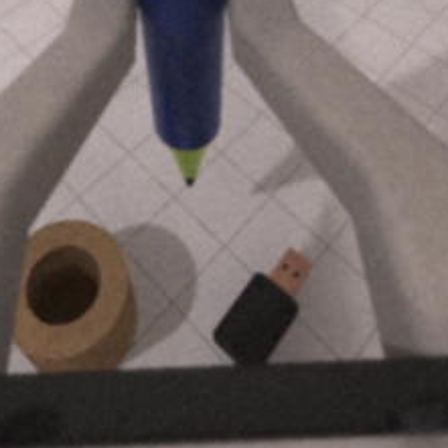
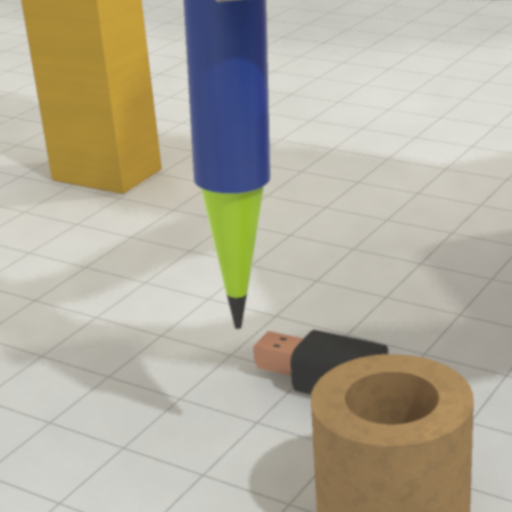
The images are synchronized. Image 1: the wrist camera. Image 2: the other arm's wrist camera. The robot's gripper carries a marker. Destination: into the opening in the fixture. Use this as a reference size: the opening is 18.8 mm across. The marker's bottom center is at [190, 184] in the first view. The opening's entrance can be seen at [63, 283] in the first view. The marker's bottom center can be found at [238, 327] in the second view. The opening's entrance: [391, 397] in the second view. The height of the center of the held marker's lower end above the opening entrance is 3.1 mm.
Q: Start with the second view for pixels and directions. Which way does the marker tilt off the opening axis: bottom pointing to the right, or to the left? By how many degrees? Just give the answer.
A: left, 2.4°

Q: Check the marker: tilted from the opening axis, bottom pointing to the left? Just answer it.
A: yes

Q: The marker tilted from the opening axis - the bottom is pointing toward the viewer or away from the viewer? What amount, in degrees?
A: toward, 0.5°

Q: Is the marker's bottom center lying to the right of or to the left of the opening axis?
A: left

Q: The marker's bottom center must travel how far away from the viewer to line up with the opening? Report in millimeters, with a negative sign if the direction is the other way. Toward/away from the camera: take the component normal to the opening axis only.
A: -25.5

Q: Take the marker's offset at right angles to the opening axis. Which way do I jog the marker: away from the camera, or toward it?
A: toward
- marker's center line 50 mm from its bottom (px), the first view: [185, 83]
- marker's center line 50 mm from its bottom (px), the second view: [229, 106]
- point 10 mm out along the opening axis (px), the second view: [391, 354]
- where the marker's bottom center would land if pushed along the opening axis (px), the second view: [239, 339]
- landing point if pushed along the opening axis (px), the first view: [190, 189]
